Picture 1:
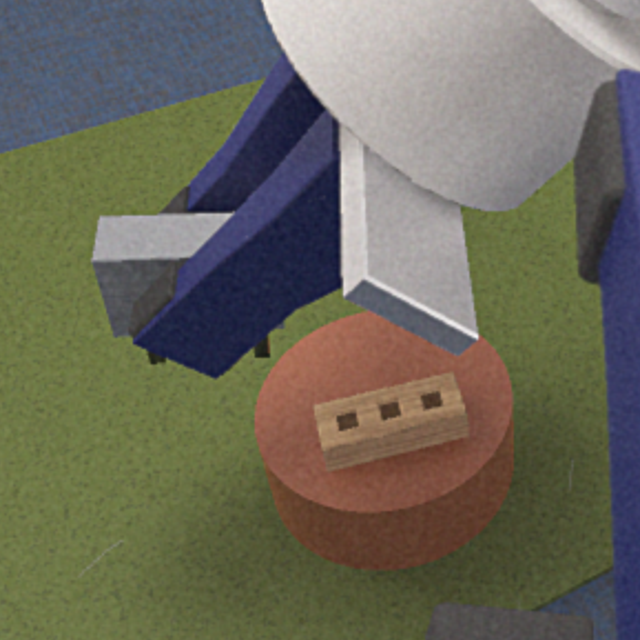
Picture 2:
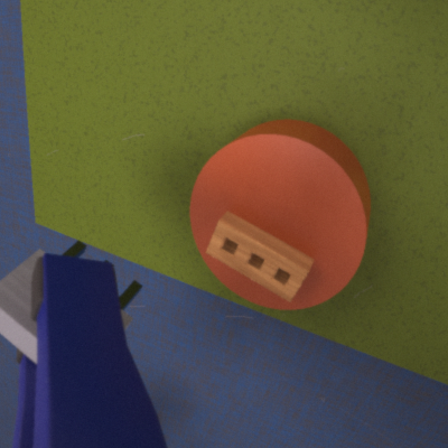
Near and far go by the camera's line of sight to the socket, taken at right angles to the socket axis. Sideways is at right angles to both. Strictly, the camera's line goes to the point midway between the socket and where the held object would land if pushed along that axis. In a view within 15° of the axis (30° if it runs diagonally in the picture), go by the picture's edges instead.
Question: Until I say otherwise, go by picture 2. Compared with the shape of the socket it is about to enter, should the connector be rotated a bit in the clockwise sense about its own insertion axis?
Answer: No
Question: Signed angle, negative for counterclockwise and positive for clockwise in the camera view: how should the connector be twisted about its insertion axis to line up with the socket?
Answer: -9°
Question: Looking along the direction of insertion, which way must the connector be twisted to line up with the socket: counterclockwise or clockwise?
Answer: counterclockwise
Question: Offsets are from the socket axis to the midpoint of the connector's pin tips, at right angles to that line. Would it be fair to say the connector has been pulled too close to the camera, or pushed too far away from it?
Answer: pushed
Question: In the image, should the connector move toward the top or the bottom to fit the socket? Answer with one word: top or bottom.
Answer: bottom
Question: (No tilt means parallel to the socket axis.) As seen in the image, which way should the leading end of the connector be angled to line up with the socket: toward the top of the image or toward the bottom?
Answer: bottom
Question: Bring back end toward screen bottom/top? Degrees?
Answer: Toward screen top, 5°
